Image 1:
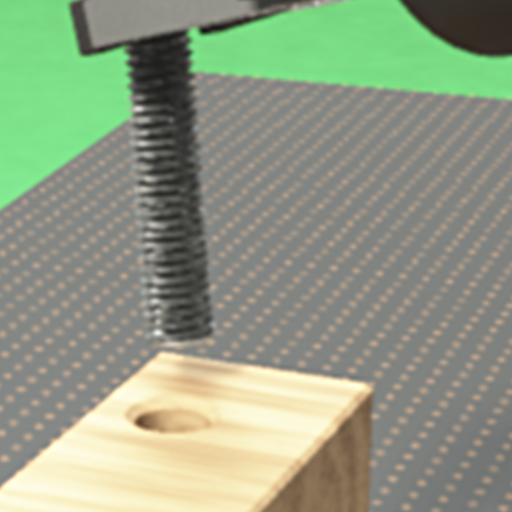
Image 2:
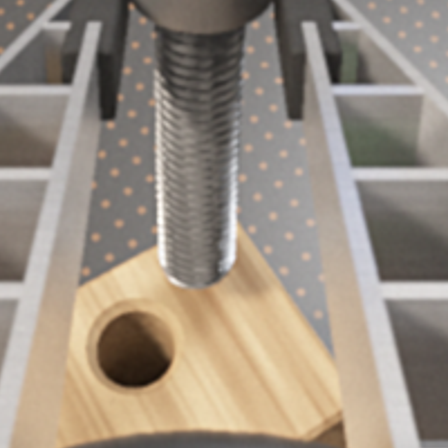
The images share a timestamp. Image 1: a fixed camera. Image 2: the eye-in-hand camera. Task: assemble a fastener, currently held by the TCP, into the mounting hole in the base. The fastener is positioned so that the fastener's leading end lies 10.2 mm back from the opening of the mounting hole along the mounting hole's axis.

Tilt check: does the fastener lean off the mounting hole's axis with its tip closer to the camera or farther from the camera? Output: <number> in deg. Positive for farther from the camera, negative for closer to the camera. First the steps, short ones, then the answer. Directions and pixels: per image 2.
If it were straight, the fastener would be seen about 27° from end-on
It's seen about 35° from end-on
Its tail end leans 35 - 27 = 8° farther from the camera, so its tip points closer to the camera
Answer: -8
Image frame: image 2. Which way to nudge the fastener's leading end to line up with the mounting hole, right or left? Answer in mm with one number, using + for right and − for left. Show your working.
Tip at (196, 260), mounting hole at (135, 345)
Gap along the axis ≈ 10.2 mm
Pushed straight in, it lands at (196, 281)
Its miss has a component of 64.9 px right
Scale that way ≈ 4.65 px/mm
Offset = 64.9 / 4.65 = 14.0 mm
Answer: -14.0
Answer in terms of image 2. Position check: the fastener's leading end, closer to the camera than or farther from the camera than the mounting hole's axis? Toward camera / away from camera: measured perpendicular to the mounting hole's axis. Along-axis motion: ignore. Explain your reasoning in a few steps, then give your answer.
Image 2: tip at (196, 260), mounting hole at (135, 345)
Image 1: tip at (181, 339), mounting hole at (172, 414)
Let g be the gap along the axis, d the offset away from image 2's camera, and s the offset to the right in image 2
s ≈ 14.0 mm
In image 2 it looks 15.0 mm out along the axis: 0.38 g + 0.92 d - 0.08 s = 15.0
In image 1 it looks 16.9 mm out along the axis: 0.92 g + 0.3 d + 0.25 s = 16.9
Solving: g = 10.2 mm, d = 13.3 mm
Answer: Farther
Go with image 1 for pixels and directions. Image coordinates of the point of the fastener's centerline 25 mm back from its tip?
(172, 230)
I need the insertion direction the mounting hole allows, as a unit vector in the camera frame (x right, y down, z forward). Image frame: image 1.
[0.01, 0.93, 0.36]
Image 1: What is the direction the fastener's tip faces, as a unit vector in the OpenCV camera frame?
[0.09, 0.97, 0.24]
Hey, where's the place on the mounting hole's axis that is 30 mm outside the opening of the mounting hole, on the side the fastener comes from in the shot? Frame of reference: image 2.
(127, 281)
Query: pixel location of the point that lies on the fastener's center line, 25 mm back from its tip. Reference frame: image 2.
(197, 183)
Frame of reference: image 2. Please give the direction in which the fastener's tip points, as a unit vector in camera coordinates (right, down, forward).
[-0.01, 0.77, 0.64]
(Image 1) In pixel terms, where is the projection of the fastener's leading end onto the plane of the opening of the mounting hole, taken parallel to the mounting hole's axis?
(181, 381)
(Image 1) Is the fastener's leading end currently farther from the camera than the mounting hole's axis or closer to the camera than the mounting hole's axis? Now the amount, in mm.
19.1 mm farther
